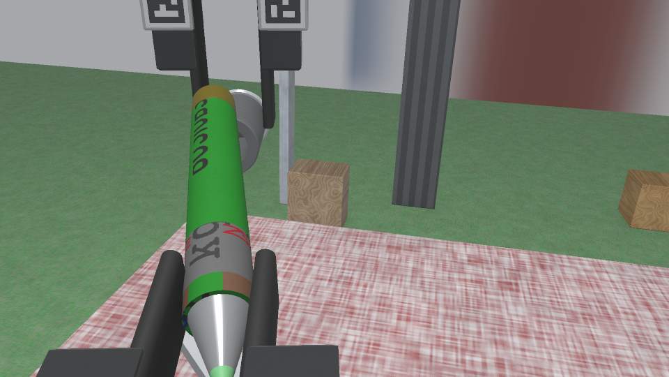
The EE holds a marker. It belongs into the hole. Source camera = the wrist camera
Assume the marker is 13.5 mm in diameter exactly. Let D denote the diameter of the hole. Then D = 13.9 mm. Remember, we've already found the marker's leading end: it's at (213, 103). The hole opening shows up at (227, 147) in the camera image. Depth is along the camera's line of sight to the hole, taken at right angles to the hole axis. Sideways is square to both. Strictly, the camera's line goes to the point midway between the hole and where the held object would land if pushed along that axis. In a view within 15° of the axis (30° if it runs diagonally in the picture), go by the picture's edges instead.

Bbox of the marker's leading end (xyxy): [195, 86, 231, 119]
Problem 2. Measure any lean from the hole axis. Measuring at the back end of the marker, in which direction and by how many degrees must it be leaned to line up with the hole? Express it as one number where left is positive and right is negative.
+13°
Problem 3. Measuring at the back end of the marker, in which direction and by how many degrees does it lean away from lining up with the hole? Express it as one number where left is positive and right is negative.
-13°
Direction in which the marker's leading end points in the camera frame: [-0.20, -0.55, 0.81]
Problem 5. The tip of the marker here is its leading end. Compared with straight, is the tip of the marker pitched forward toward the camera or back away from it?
The tip is pitched forward toward the camera.
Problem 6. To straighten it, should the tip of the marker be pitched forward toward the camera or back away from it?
The tip should be pitched back away from the camera.
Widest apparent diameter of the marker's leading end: 37 px
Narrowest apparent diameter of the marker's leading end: 33 px
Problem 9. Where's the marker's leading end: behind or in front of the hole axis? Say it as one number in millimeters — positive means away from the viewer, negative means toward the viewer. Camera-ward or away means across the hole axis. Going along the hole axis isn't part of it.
-13.8
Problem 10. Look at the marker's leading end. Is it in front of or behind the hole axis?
In front
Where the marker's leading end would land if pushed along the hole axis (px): (217, 97)
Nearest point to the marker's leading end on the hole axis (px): (224, 154)
